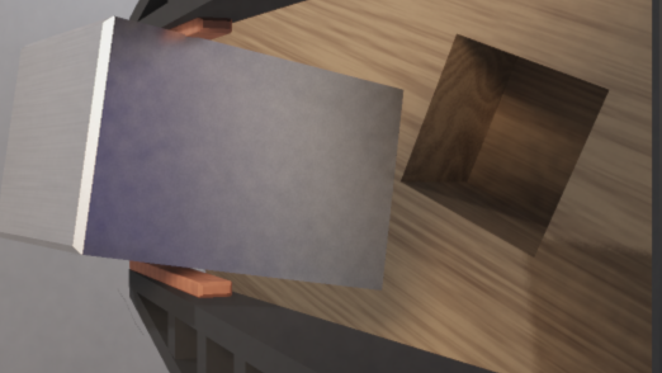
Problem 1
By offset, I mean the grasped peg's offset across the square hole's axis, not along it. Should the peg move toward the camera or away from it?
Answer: toward
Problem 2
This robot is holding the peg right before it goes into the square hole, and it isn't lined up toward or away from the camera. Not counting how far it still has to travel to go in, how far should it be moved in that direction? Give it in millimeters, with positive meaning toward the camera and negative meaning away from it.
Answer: +6.8 mm
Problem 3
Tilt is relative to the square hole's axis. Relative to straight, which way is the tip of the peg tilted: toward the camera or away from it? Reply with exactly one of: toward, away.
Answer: toward
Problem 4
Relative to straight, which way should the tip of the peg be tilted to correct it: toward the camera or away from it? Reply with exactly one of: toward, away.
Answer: away
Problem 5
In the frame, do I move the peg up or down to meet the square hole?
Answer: up
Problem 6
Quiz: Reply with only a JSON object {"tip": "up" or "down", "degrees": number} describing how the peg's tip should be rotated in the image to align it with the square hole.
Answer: {"tip": "up", "degrees": 8}
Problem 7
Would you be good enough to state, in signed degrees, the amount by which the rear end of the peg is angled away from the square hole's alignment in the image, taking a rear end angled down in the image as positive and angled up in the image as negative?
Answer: -8°
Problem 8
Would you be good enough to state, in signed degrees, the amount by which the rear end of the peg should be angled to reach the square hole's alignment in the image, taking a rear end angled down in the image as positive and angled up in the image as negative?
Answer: +8°
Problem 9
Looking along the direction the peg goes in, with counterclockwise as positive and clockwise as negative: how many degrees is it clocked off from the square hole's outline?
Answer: 24°
